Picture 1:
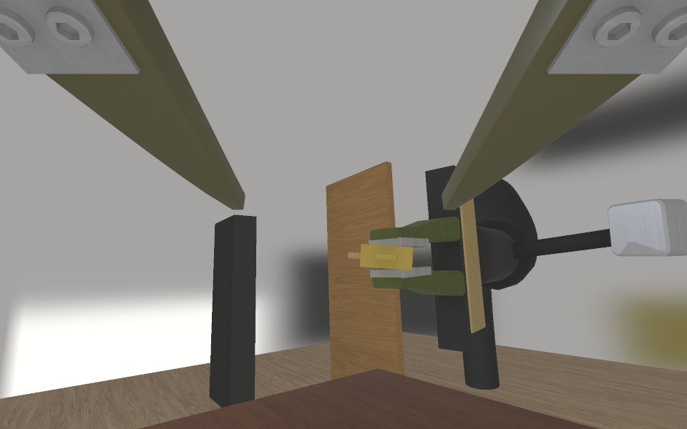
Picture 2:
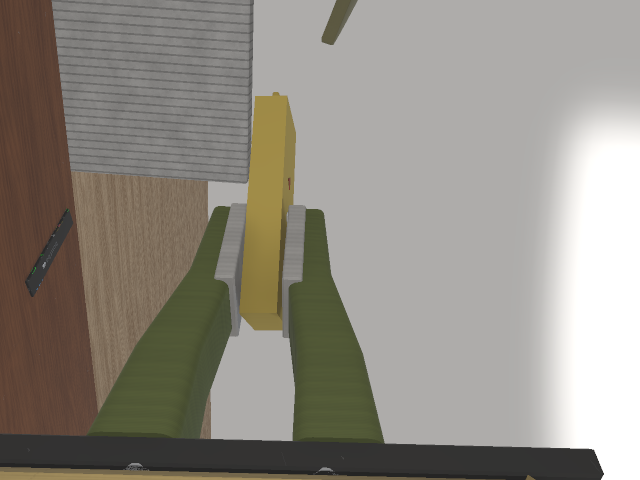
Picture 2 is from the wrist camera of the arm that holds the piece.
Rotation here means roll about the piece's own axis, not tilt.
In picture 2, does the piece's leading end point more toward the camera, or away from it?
away
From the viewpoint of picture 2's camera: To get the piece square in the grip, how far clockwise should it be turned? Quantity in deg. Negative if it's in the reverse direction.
6
